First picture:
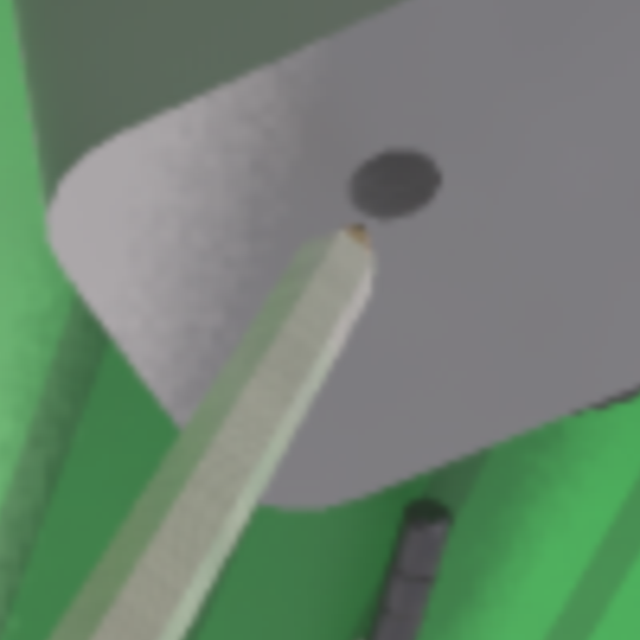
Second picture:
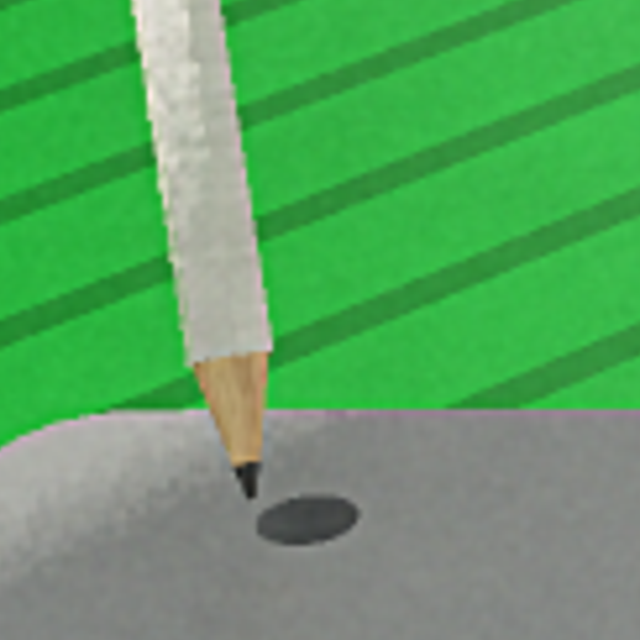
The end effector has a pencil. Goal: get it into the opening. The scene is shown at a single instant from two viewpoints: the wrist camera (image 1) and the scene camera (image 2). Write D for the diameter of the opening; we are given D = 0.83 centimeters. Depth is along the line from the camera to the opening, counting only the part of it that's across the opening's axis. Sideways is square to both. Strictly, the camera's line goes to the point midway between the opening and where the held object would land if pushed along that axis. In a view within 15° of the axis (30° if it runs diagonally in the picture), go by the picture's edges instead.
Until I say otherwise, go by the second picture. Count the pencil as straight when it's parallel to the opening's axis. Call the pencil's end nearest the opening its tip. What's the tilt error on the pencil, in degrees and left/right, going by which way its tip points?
2.0° right
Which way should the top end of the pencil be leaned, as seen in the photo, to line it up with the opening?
Right
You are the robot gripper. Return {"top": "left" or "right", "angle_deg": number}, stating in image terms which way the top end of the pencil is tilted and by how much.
{"top": "left", "angle_deg": 2.0}
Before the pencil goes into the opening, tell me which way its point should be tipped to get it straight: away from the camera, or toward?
Away
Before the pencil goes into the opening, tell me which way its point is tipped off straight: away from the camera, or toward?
Toward
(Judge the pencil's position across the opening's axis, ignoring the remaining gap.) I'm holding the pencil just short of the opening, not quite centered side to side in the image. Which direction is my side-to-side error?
Leftward.
